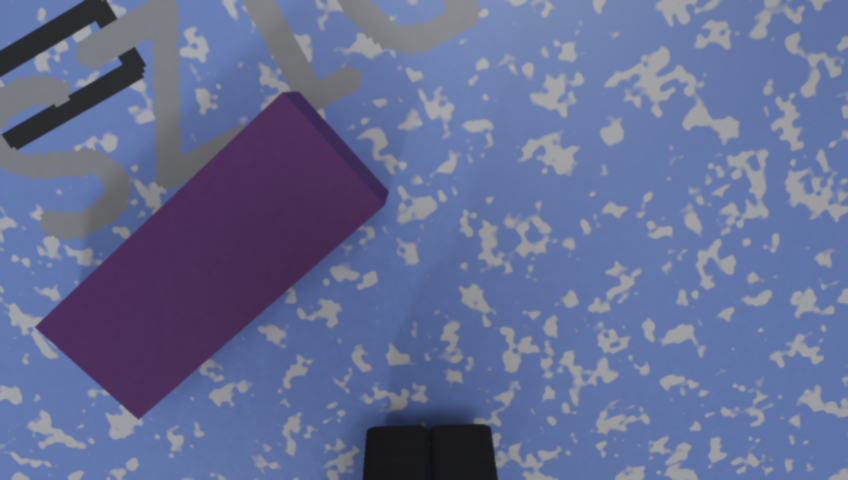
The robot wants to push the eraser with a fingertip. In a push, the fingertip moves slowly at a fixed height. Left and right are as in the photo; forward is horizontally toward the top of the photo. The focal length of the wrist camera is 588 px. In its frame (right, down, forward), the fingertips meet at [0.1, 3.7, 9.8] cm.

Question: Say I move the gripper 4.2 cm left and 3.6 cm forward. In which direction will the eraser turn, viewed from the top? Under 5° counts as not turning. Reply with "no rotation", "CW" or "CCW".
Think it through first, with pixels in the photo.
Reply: The push goes from [429, 462] to [151, 252].
In the photo, it goes mostly left.
The center of mass is at [218, 256].
The push's line passes below the center of mass.
Pushing left, below the center of mass, turns it clockwise.
Answer: CW
